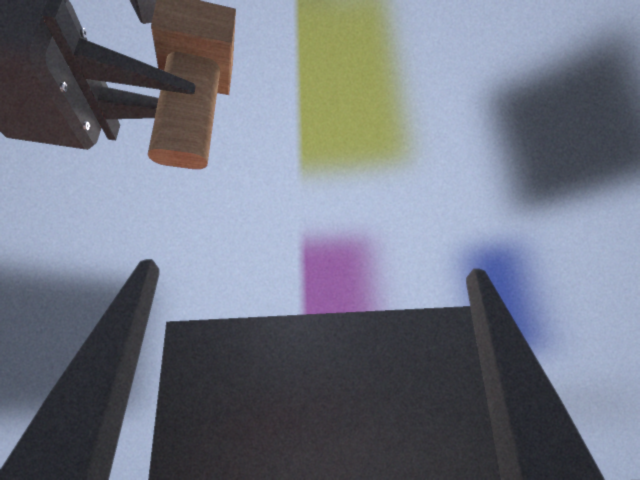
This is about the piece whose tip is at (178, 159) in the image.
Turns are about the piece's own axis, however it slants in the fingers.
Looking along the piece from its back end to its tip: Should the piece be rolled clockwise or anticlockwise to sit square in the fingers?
Clockwise
